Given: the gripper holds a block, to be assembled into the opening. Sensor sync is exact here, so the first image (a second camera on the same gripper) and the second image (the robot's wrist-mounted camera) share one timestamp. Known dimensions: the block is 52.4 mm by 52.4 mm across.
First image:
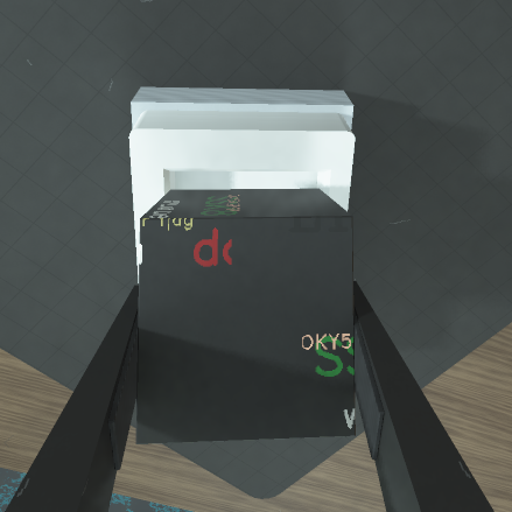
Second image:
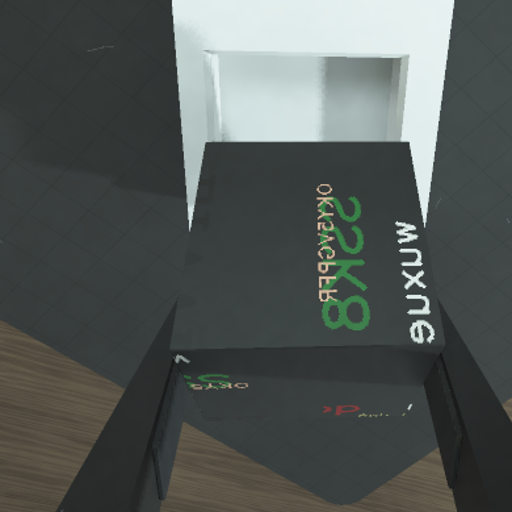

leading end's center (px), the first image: [245, 264]
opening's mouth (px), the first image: [246, 240]
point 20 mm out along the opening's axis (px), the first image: [246, 275]
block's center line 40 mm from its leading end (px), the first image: [246, 311]
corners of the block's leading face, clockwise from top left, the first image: [170, 189], [319, 188], [320, 340], [168, 344]
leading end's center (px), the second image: [307, 197]
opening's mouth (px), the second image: [305, 143]
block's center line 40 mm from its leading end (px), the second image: [307, 343]
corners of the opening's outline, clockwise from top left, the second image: [209, 56], [402, 60], [387, 217], [218, 217]
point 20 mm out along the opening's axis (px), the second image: [305, 177]
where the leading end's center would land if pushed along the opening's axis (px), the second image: [306, 158]
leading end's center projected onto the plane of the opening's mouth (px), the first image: [244, 227]
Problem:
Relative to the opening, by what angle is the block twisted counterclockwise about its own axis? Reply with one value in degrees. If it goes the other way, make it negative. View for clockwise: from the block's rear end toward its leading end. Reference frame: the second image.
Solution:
1
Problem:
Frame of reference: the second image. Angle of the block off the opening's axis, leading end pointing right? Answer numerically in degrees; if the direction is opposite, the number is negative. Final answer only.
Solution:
0
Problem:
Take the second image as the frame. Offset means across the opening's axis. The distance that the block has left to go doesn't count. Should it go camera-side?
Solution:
Yes.
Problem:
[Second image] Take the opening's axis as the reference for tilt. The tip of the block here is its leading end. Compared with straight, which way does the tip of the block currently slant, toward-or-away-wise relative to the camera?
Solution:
Toward the camera
